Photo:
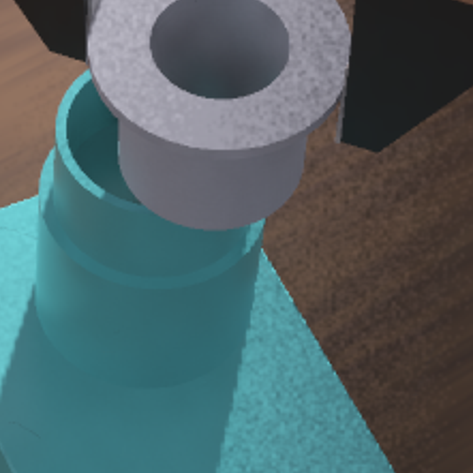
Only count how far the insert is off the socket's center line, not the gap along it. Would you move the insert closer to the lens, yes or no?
No
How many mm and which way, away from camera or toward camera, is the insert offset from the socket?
3.5 mm toward the camera.
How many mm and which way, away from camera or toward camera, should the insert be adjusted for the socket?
3.5 mm away from the camera.
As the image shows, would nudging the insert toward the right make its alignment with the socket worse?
Yes
